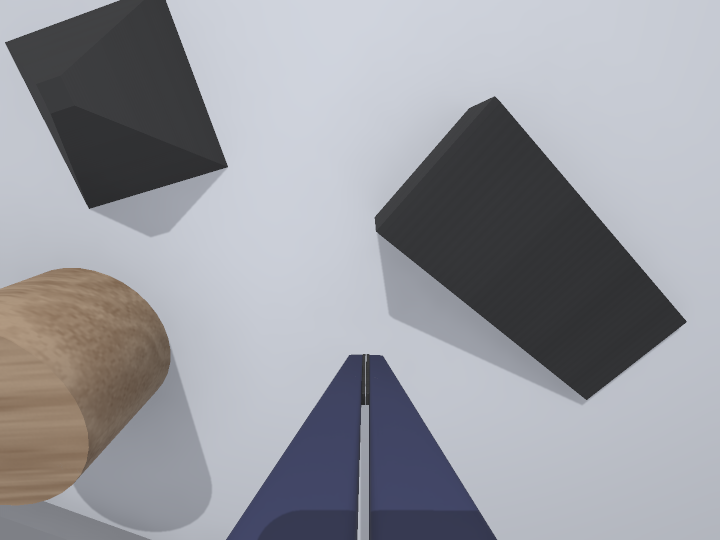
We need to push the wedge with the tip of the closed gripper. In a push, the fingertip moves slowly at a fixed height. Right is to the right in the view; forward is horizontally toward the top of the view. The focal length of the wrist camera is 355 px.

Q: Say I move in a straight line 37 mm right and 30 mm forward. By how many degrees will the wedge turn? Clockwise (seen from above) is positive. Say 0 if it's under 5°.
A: 0

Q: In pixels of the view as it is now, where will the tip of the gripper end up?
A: (485, 278)

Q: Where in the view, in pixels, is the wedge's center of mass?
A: (514, 250)

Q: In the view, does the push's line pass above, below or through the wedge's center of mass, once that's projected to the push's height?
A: Through it
